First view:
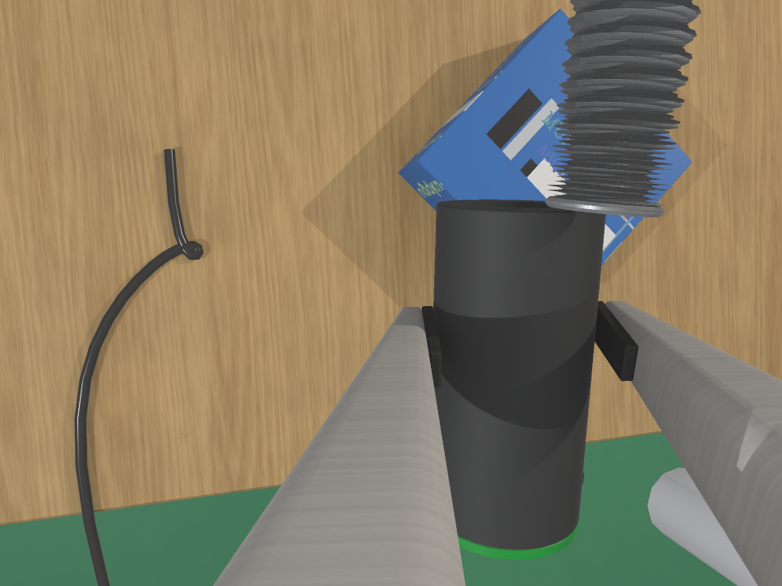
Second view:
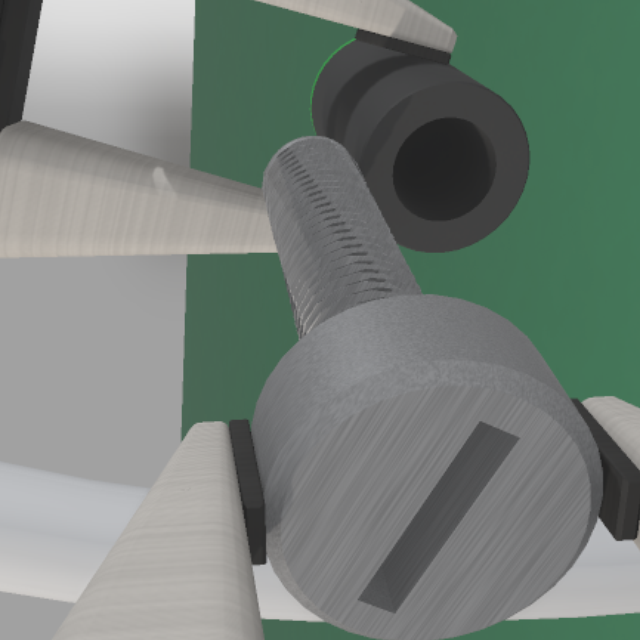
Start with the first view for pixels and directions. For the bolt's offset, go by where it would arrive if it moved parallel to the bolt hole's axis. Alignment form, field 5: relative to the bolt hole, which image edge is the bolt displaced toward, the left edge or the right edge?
Right edge
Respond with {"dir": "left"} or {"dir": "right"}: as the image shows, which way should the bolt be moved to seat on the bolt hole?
{"dir": "left"}
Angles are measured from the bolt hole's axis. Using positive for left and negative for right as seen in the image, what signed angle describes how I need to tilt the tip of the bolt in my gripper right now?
-4°
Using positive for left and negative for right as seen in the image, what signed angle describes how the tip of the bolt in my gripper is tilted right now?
4°
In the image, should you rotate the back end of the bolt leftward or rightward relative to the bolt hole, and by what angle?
Leftward, 4°
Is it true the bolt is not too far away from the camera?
Yes
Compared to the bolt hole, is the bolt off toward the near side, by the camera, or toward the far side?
Toward the near side, 22.9 mm.
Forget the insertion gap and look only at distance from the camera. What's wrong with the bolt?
Too close to the camera.
